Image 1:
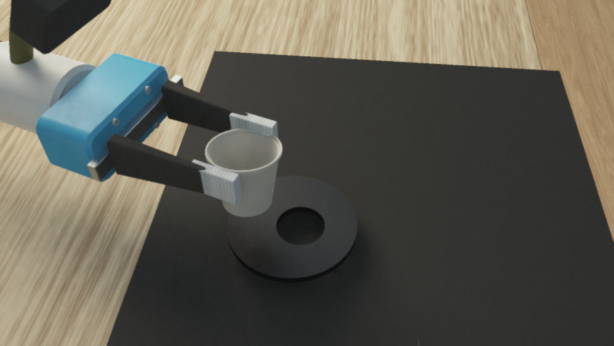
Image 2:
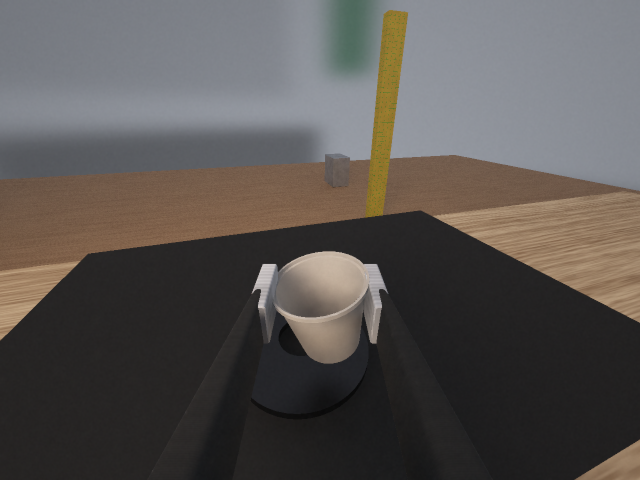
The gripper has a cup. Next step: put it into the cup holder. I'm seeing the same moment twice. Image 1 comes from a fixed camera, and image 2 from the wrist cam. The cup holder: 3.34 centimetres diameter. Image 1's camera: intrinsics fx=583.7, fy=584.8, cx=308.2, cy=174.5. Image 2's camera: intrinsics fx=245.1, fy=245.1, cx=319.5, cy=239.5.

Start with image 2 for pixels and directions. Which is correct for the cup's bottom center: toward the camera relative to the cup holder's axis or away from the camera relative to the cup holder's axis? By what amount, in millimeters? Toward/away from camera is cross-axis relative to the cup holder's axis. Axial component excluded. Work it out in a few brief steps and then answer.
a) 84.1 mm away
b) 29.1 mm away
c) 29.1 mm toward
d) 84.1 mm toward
Image 2: bottom at (330, 336), cup holder at (302, 335)
Image 1: bottom at (247, 200), cup holder at (300, 225)
Let g be the gap along the axis, d the offset away from image 2's camera, and s the offset to the right in image 2
s ≈ 17.3 mm
In image 2 it looks -1.7 mm out along the axis: 0.66 g + 0.75 d - 0.05 s = -1.7
In image 1 it looks 16.3 mm out along the axis: 0.62 g - 0.31 d - 0.72 s = 16.3
Solving: g = 31.8 mm, d = -29.1 mm
Answer: c
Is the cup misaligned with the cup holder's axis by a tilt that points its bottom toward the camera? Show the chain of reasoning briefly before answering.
Bottom at (330, 336)
30 mm back along its center line: (322, 295)
If it were straight, that would be at (331, 292)
The difference has a component of 2.2 px toward the camera
At about 1.37 px/mm, that's 2.2 / 1.37 = 1.6 mm
Its back end leans asin(1.6 / 30) = 3° that way, so its bottom points away from the camera
Answer: No
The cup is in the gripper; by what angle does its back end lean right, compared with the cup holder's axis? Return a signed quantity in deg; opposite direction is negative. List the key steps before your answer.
Bottom at (330, 336)
30 mm back along its center line: (322, 295)
If it were straight, that would be at (331, 292)
The difference has a component of 10.0 px left
At about 2.07 px/mm, that's 10.0 / 2.07 = 4.8 mm
Its back end leans asin(4.8 / 30) = 9° that way, so its bottom points right
Answer: -9
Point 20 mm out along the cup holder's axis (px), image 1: (300, 206)
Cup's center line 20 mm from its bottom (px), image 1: (245, 175)
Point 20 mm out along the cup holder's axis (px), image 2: (301, 314)
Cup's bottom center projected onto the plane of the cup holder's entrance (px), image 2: (329, 373)
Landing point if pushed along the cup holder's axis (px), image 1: (251, 231)
